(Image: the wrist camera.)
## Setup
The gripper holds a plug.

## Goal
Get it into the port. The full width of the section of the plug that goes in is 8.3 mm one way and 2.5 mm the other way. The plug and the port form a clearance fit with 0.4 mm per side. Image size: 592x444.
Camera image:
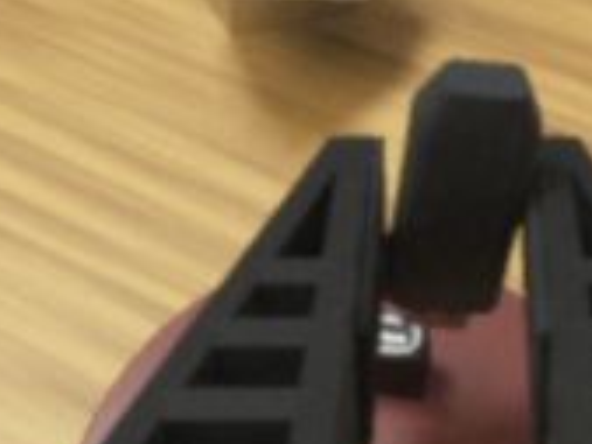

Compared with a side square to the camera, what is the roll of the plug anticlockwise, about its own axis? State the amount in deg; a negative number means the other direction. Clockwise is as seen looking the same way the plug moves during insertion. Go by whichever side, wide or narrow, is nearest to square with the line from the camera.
10
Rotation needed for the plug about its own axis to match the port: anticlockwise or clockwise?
Clockwise
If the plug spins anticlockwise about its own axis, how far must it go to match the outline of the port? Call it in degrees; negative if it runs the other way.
-9
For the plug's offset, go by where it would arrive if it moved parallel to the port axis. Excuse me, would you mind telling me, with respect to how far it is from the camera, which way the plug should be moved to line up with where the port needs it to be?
Farther from the camera
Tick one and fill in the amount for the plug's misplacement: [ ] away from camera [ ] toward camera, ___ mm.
Toward camera, 3.9 mm
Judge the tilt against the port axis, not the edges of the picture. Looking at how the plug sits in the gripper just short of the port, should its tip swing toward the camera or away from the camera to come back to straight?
Its tip should swing 3° away from the camera.
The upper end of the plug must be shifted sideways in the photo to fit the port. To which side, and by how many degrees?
Left, 8°
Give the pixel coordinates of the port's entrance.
(378, 332)
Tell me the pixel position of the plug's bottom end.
(433, 320)
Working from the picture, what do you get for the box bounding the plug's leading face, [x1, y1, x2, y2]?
[398, 309, 467, 331]
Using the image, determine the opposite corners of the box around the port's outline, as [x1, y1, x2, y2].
[342, 317, 414, 348]
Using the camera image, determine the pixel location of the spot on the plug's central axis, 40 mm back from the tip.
(481, 95)
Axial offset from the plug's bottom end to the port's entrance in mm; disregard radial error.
8.8 mm
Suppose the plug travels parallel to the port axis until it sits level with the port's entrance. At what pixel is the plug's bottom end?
(435, 357)
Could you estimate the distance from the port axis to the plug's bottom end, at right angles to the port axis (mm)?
7.7 mm
